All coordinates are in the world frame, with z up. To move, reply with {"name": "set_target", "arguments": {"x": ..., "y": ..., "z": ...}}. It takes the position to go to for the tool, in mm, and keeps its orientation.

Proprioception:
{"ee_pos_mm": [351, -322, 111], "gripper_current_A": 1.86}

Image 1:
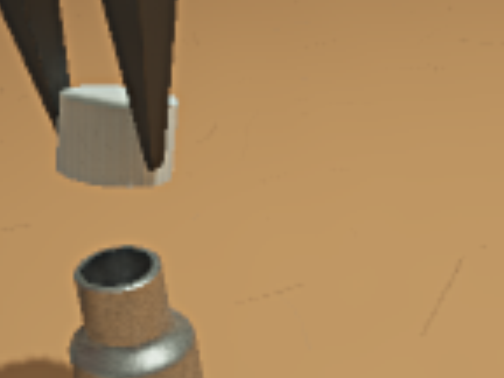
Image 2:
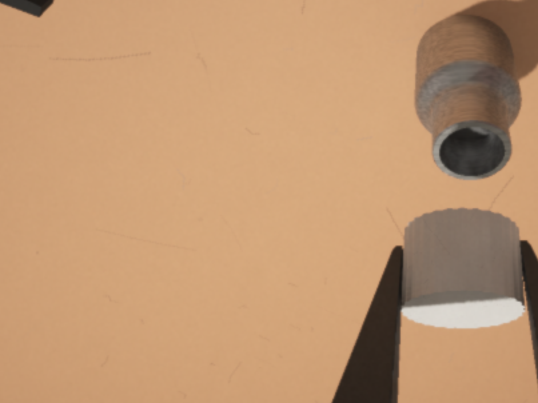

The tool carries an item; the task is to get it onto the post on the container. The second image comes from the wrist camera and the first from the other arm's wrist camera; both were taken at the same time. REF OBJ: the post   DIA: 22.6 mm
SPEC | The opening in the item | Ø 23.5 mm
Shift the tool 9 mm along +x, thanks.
{"name": "set_target", "arguments": {"x": 360, "y": -322, "z": 111}}
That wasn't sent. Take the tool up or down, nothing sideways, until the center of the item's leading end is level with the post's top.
{"name": "set_target", "arguments": {"x": 351, "y": -322, "z": 84}}
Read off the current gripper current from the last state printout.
1.86 A
